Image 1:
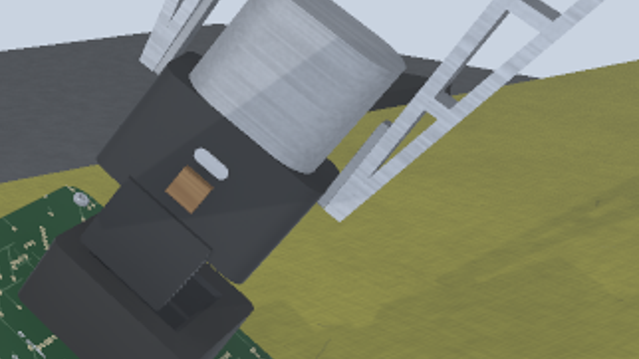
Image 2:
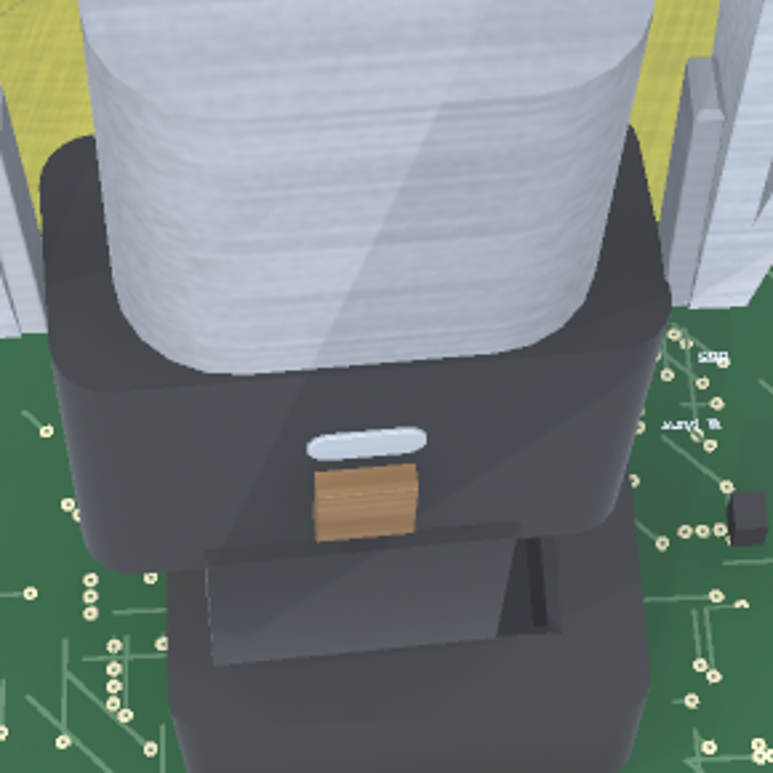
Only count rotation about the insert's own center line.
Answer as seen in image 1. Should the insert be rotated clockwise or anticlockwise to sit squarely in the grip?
clockwise
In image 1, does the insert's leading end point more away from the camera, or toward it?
away
